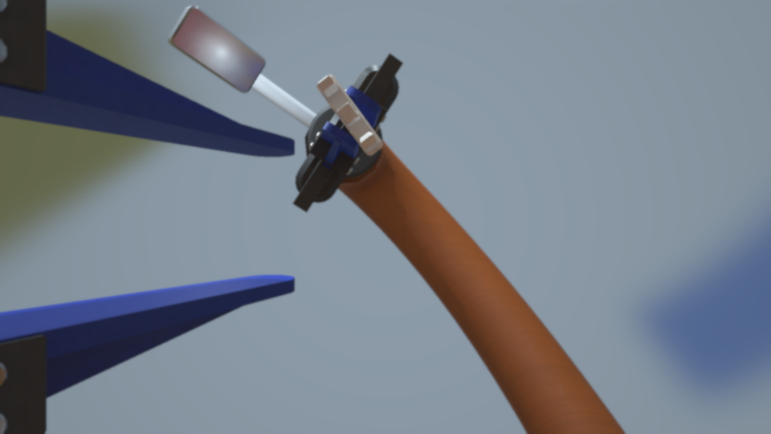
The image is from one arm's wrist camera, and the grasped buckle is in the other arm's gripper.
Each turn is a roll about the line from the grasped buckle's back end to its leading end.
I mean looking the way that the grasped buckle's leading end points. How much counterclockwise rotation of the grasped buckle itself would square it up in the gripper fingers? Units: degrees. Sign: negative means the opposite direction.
-20
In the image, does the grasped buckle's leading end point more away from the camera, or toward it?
toward
